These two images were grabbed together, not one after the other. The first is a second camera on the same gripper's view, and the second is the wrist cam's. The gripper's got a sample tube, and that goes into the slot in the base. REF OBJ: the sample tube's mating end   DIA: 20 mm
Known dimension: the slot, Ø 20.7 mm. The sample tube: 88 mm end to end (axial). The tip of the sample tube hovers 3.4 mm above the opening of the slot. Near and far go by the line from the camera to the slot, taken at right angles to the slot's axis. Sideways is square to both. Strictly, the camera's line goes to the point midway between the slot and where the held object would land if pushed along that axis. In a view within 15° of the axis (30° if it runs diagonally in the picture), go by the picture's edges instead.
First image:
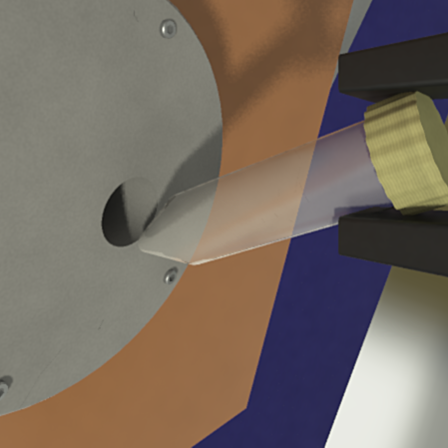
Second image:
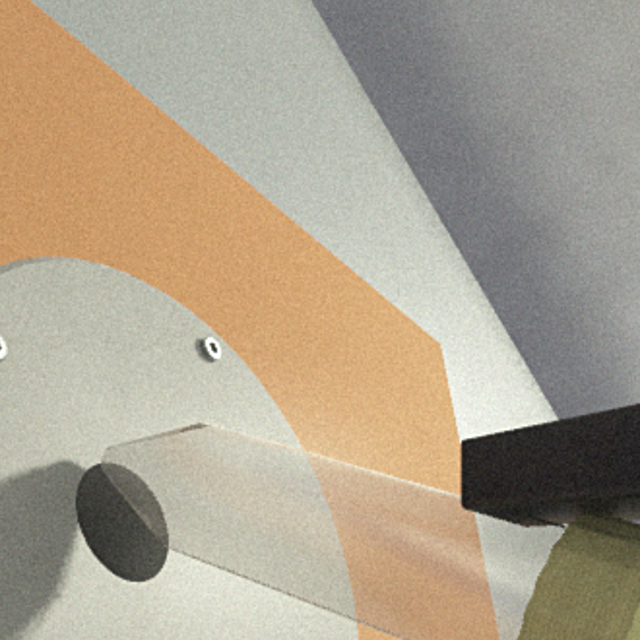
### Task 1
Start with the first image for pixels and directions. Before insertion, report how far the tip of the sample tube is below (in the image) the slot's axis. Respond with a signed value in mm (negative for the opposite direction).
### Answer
+7
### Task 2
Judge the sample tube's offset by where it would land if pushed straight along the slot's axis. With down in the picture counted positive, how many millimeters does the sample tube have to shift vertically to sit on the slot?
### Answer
-7 mm
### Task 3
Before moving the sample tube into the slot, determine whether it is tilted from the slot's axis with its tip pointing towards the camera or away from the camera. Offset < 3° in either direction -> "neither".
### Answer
away
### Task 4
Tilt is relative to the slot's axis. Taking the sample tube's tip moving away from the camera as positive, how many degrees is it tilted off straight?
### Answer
15.2°
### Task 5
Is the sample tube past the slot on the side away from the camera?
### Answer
Yes
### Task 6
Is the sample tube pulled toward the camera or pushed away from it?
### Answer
pushed
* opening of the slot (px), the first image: [131, 212]
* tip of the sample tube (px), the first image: [144, 243]
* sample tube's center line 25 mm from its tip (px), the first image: [209, 221]
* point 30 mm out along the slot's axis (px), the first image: [214, 246]
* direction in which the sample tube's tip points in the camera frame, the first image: [-0.82, 0.32, 0.47]
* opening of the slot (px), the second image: [125, 522]
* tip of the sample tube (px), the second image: [112, 460]
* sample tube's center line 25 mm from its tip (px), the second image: [230, 500]
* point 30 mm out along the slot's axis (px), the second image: [268, 463]
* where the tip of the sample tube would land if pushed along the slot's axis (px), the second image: [98, 467]
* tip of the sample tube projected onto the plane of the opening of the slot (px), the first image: [136, 239]
